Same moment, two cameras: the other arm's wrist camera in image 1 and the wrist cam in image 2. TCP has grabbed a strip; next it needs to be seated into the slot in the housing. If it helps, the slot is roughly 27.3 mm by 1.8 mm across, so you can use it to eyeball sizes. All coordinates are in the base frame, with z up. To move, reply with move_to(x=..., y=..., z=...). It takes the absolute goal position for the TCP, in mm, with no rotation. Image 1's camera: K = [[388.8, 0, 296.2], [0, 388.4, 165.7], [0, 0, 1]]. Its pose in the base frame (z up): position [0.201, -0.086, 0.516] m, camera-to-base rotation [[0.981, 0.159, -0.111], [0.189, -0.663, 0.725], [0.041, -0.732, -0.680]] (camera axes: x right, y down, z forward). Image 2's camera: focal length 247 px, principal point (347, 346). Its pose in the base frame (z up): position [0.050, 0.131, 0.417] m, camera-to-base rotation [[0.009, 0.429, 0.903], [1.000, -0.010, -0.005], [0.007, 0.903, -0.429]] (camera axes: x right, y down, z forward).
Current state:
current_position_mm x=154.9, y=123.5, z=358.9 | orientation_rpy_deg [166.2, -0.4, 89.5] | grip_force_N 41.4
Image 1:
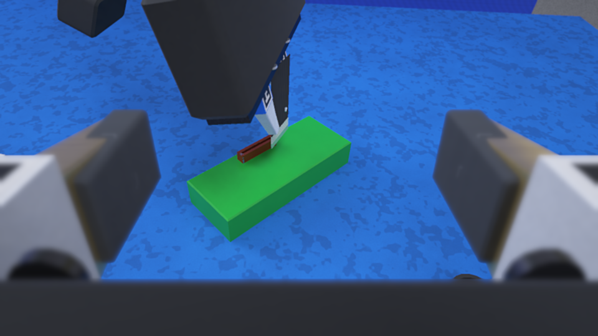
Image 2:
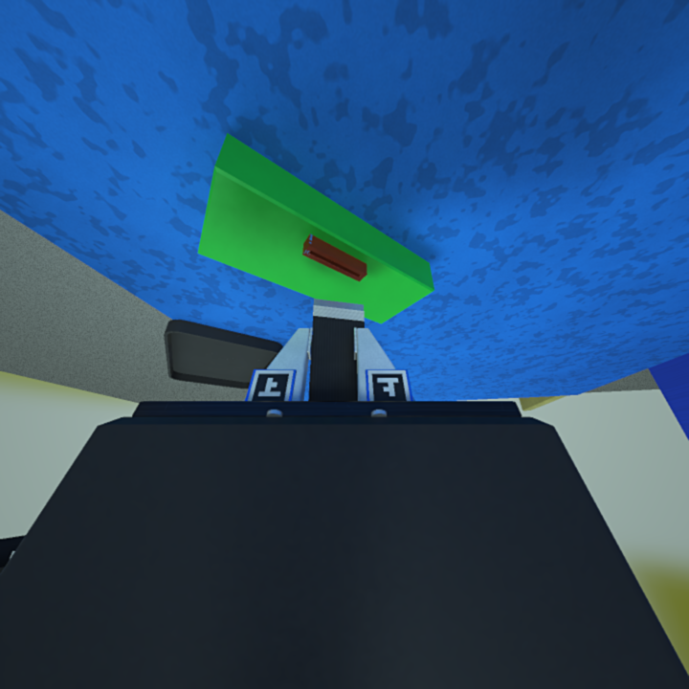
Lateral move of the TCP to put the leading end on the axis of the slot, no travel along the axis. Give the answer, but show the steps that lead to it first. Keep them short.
Now at x=154.9, y=123.5, z=358.9
Move by x=-16.8, y=-0.7, z=0.0
x: 154.9 - 16.8 = 138.1
y: 123.5 - 0.7 = 122.8
z: 358.9 + 0.0 = 358.9
Final answer: move_to(x=138.1, y=122.8, z=358.9)

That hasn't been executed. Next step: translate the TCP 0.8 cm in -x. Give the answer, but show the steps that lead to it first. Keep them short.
Now at x=154.9, y=123.5, z=358.9
Move by x=-8.0, y=0.0, z=0.0
x: 154.9 - 8.0 = 146.9
y: 123.5 + 0.0 = 123.5
z: 358.9 + 0.0 = 358.9
Final answer: move_to(x=146.9, y=123.5, z=358.9)
